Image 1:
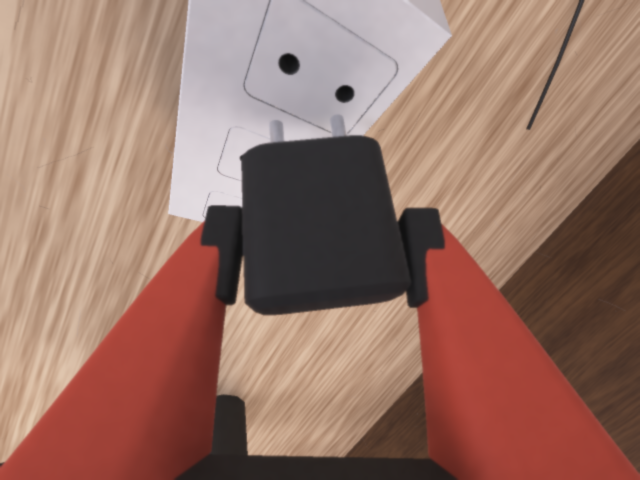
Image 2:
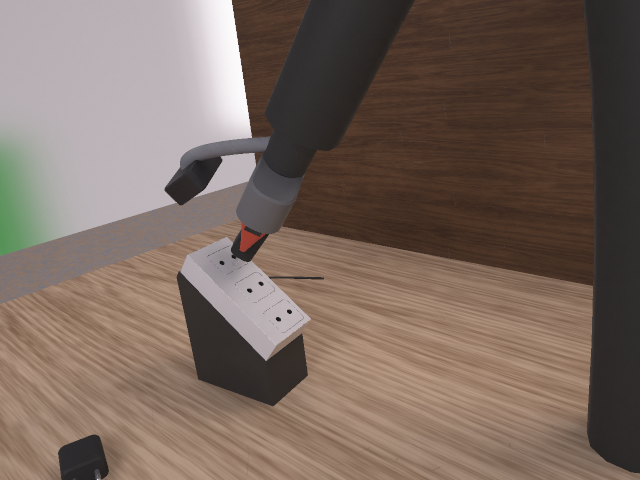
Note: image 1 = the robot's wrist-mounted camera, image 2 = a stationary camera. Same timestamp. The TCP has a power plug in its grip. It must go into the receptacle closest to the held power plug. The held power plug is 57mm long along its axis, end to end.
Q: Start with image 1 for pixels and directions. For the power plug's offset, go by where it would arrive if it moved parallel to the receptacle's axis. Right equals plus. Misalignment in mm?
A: -3.2 mm

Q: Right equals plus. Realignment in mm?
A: 3.2 mm

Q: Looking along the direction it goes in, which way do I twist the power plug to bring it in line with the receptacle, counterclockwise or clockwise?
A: Twist it 29° clockwise.

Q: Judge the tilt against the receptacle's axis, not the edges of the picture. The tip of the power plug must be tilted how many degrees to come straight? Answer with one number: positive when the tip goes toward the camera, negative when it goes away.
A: -6°

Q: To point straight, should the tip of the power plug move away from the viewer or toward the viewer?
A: away

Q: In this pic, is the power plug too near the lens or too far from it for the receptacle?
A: Too far

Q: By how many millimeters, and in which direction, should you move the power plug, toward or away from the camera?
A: 7.9 mm toward the camera

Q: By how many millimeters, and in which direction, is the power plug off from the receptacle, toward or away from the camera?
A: 7.9 mm away from the camera

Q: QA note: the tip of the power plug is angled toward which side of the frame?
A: Left
